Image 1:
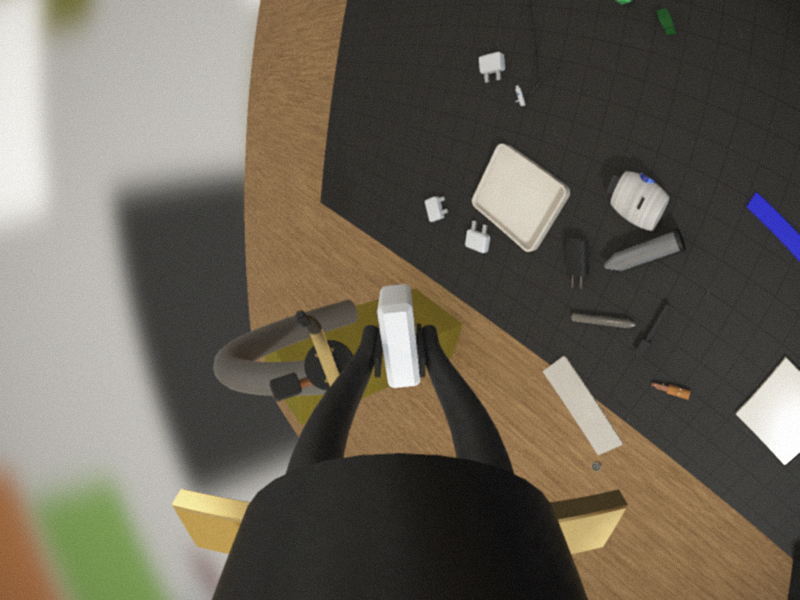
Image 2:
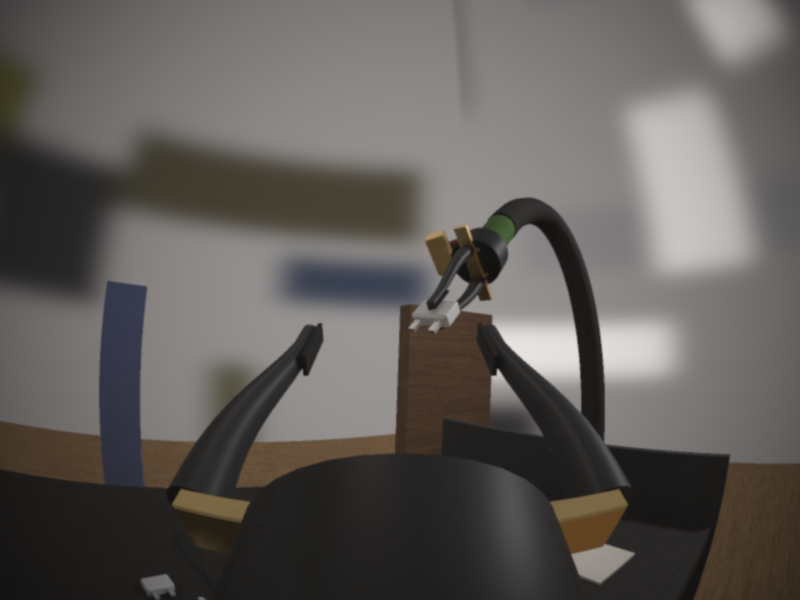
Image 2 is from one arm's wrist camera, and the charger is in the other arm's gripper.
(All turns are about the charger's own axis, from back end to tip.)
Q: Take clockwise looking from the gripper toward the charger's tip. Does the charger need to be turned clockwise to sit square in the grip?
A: Yes
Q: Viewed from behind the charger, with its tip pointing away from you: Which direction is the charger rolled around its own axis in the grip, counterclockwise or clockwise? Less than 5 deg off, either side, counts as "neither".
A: Counterclockwise
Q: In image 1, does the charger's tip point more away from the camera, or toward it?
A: Away
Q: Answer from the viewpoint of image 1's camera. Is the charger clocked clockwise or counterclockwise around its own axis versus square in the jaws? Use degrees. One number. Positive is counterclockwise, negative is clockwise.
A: +7
